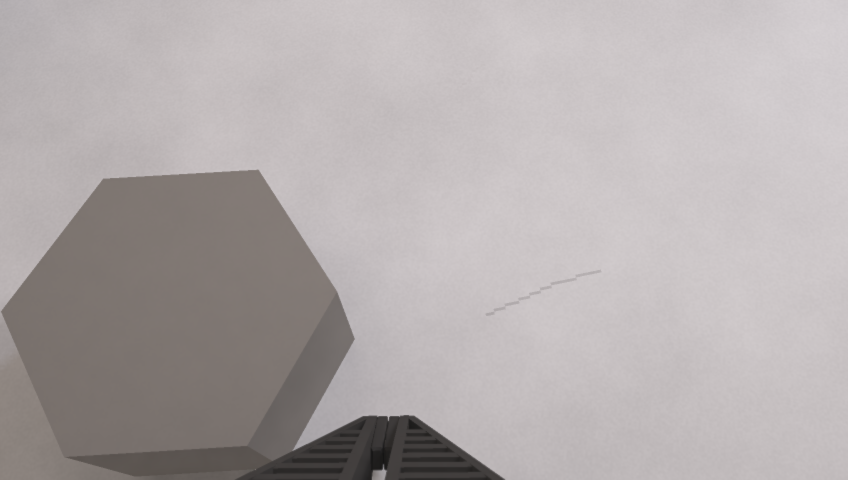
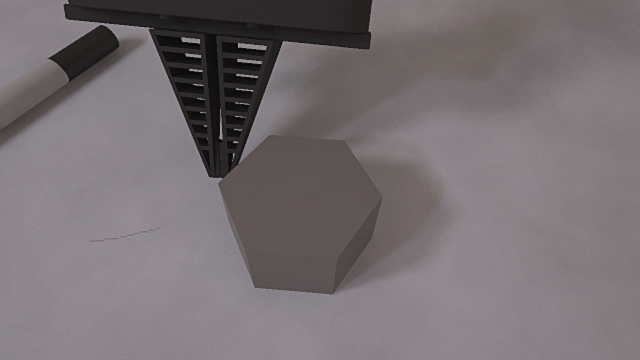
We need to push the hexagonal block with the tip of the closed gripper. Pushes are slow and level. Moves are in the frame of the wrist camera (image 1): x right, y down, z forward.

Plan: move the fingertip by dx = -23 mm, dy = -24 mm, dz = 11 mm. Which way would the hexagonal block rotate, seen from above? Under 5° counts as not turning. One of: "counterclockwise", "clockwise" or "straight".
counterclockwise
